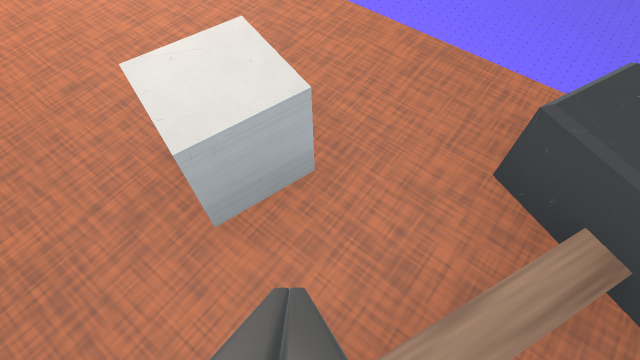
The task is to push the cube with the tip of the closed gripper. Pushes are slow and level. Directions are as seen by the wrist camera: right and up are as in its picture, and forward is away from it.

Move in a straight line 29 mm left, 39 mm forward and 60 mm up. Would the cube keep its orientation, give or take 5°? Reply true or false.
true
